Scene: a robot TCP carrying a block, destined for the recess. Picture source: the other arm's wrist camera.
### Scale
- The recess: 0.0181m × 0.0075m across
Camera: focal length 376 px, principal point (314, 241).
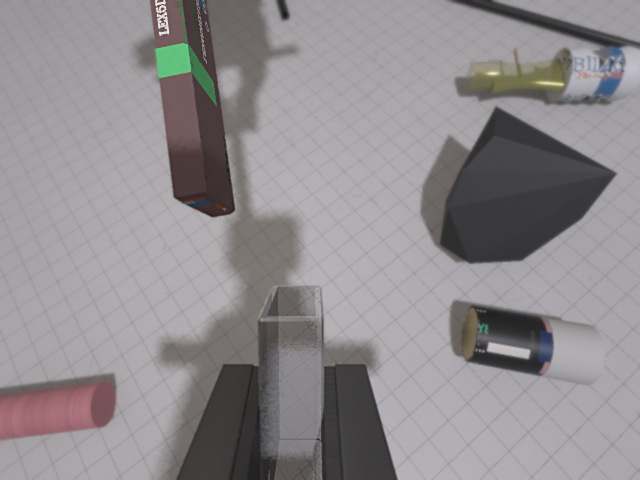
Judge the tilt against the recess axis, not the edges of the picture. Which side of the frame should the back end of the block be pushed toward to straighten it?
Right
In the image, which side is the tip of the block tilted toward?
Right
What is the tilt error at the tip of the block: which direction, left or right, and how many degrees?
Right, 7°
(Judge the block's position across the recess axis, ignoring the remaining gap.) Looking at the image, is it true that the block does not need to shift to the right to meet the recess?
No
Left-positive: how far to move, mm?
-15 mm
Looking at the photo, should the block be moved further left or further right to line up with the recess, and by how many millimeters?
Further right, 15 mm
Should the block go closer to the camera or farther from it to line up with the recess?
Closer
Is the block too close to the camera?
No.
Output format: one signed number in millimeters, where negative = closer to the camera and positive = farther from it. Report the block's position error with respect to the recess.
5
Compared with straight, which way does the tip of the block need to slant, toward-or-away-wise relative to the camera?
Away from the camera
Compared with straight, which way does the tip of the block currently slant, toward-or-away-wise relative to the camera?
Toward the camera
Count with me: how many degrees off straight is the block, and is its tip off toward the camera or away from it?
15 degrees, toward the camera.
